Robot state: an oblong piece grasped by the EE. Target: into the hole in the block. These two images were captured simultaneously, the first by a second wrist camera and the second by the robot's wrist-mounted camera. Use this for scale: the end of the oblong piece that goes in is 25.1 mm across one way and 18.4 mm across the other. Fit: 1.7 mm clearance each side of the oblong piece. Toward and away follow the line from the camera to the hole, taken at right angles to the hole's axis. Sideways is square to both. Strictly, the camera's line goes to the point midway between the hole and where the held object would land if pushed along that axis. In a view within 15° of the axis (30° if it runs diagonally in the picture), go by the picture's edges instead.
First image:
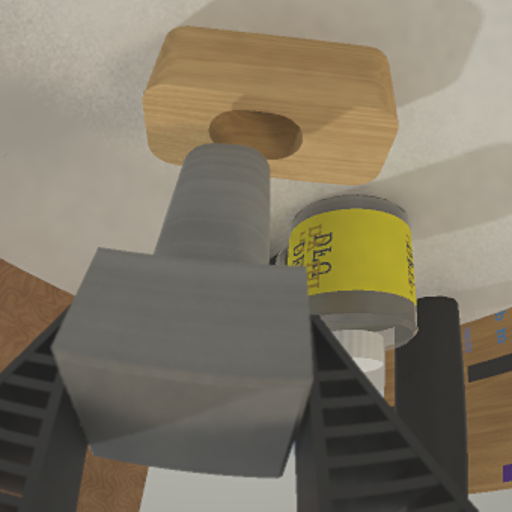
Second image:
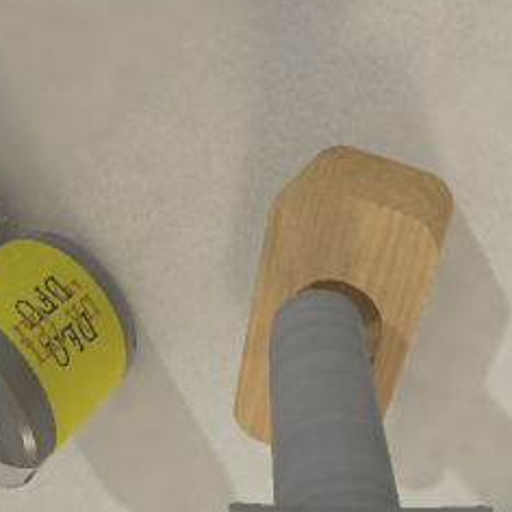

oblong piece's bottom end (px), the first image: [226, 172]
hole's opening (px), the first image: [255, 136]
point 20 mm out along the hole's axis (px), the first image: [248, 191]
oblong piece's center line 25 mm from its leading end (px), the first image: [217, 226]
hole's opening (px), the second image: [332, 334]
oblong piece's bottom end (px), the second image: [314, 338]
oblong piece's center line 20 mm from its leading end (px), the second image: [322, 407]
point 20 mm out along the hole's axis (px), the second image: [305, 384]
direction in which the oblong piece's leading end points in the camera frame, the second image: [-0.15, -0.43, 0.89]
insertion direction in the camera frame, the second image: [0.21, -0.31, 0.93]
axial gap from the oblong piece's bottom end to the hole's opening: 13.5 mm
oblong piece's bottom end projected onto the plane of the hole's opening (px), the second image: [332, 307]
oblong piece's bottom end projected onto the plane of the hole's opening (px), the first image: [232, 136]
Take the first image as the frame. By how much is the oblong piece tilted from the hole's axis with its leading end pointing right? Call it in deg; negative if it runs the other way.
-1
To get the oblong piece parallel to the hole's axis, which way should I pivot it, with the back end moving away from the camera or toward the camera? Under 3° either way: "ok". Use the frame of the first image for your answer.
away
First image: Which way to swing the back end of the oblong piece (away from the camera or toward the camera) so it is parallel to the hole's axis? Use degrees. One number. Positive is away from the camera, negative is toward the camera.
22
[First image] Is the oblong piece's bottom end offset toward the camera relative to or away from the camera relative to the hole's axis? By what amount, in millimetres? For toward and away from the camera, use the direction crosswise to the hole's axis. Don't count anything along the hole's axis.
away, 1.9 mm
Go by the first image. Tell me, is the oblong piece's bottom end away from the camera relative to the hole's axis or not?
yes
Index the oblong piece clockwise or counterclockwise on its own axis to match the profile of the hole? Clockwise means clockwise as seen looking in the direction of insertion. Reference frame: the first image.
clockwise
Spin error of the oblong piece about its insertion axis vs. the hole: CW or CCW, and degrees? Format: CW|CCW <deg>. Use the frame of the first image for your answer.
CCW 2
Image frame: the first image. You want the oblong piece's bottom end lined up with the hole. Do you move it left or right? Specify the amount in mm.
right, 6.8 mm
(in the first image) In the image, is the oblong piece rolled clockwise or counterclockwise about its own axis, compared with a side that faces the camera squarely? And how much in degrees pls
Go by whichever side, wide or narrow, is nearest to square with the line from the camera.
counterclockwise, 6°
